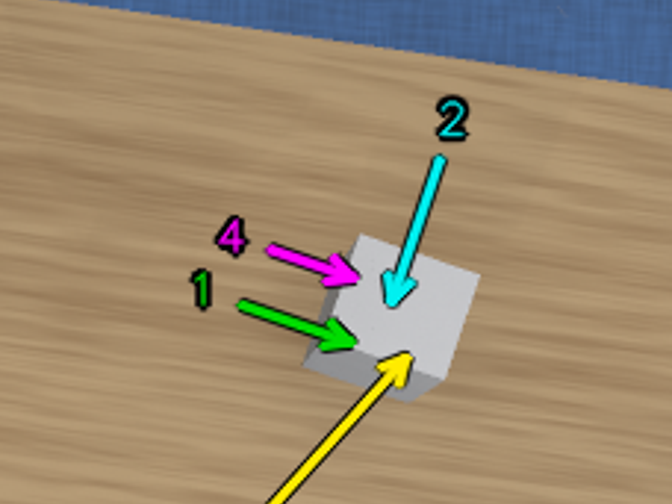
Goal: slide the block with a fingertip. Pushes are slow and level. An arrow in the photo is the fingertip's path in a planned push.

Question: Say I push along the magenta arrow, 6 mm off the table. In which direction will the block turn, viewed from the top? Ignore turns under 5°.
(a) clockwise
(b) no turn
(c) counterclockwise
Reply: a

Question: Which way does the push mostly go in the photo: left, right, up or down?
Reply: right

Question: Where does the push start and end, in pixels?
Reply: From [271, 249] to [353, 277]
